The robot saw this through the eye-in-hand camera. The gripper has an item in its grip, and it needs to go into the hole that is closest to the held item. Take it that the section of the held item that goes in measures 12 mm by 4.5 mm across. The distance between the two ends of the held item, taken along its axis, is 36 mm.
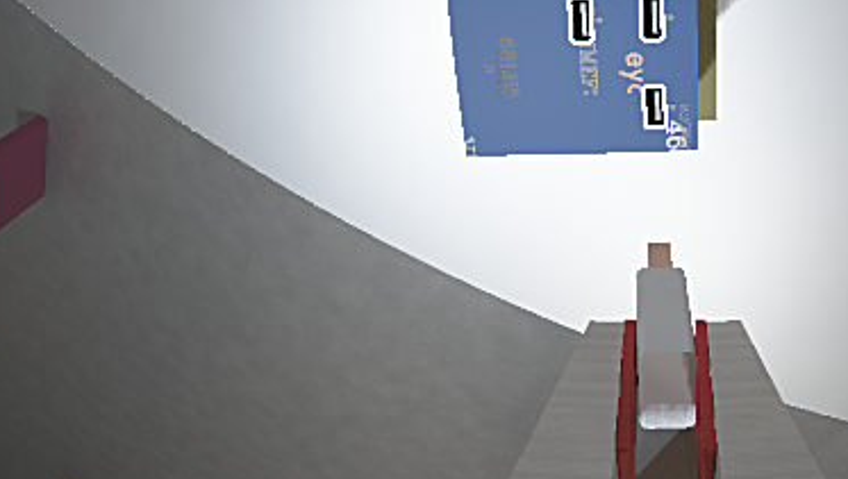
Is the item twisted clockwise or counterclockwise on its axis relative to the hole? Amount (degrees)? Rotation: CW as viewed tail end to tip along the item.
clockwise, 1.4°

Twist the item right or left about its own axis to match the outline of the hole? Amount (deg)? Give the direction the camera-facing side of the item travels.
left, 1.4°

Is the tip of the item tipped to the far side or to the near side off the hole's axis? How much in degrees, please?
far side, 4.8°

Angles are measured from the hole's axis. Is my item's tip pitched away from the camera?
Yes.

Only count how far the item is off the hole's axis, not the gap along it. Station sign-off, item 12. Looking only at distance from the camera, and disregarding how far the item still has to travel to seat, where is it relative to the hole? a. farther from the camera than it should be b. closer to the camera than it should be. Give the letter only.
b

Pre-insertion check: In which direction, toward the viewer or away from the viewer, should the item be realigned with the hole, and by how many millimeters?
Away from the viewer, 2.1 mm
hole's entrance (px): (654, 107)
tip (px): (658, 268)
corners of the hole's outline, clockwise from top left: (645, 88), (662, 87), (663, 125), (646, 126)
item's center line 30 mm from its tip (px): (665, 366)
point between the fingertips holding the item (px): (665, 349)
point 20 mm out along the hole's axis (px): (656, 134)
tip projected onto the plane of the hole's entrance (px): (648, 101)
